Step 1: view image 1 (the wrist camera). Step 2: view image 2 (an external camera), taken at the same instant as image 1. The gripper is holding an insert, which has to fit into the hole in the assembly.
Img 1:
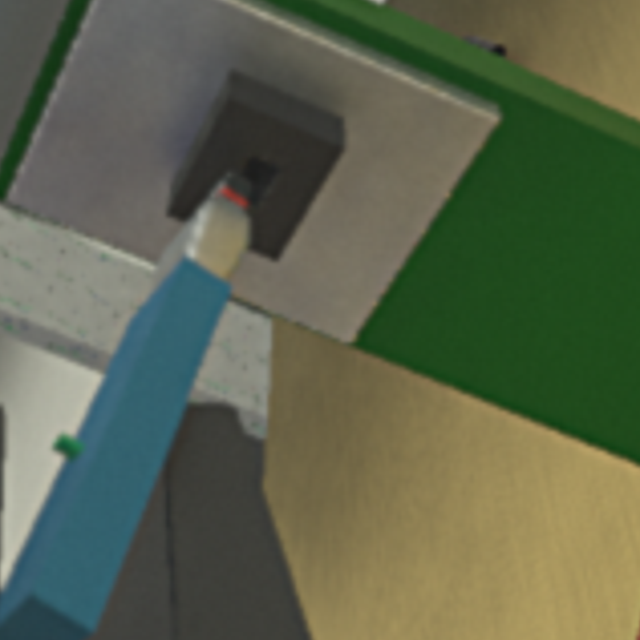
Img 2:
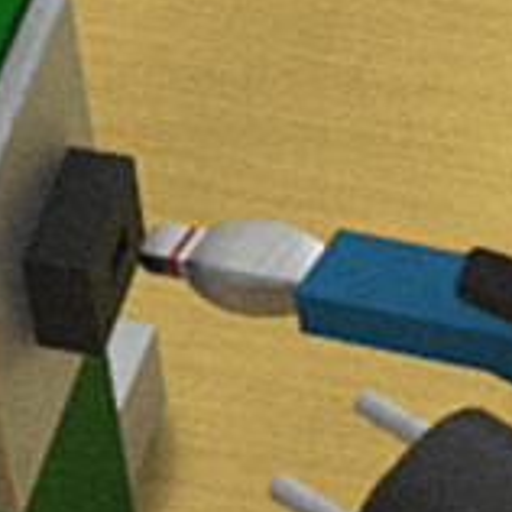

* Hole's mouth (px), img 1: (253, 183)
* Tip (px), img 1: (231, 188)
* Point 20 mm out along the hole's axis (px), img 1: (245, 284)
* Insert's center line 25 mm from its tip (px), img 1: (165, 336)
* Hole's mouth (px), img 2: (118, 257)
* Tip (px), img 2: (147, 245)
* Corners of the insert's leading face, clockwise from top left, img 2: (155, 224), (158, 241), (140, 266), (136, 249)
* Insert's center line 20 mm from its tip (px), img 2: (321, 280)
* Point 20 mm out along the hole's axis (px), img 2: (305, 287)
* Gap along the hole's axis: 3.3 mm
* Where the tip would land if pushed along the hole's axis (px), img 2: (116, 240)
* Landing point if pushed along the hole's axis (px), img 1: (232, 173)
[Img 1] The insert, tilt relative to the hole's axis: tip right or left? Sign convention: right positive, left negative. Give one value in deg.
+11
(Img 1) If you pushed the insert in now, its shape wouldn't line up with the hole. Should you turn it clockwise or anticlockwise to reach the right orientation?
Turn it anticlockwise.
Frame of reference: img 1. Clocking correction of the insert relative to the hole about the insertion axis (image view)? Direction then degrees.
CCW 8 deg
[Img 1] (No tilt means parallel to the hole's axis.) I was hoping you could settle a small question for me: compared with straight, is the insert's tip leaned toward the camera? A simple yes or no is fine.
Yes
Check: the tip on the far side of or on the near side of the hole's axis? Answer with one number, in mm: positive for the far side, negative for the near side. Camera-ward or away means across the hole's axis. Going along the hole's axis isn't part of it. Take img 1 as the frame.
-1.0
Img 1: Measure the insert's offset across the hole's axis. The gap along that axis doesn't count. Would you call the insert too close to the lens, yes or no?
Yes
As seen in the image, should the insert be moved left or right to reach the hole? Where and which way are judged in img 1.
Right
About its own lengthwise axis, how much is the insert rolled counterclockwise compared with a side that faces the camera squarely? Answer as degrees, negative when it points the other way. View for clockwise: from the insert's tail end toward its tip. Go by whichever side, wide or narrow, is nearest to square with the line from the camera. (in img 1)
-13
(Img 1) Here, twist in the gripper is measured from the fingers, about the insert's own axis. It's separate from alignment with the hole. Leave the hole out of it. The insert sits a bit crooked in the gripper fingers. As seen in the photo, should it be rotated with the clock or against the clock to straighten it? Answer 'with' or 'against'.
against
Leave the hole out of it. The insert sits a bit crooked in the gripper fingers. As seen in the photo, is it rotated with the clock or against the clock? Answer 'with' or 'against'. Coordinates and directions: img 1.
with
